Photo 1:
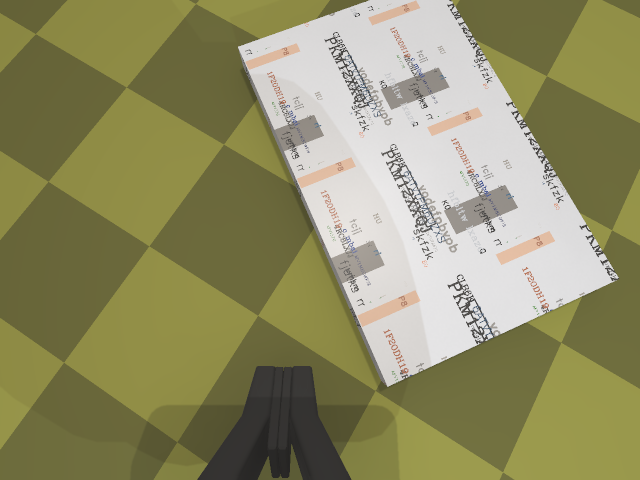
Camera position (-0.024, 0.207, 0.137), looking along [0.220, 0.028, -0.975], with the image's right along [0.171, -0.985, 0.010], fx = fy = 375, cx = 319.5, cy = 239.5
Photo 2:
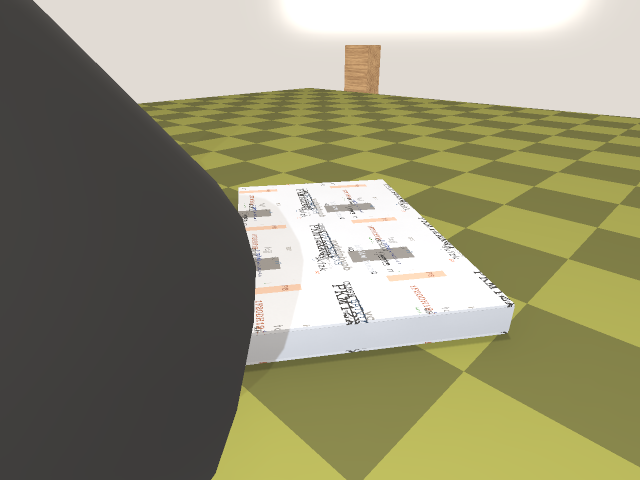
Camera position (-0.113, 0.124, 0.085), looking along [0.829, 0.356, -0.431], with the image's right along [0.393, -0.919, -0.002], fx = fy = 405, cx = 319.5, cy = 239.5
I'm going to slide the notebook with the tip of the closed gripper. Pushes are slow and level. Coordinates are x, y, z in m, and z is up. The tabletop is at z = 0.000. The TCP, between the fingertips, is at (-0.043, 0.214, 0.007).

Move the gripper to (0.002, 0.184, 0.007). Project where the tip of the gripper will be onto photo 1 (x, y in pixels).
(394, 262)

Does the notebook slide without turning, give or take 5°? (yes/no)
no
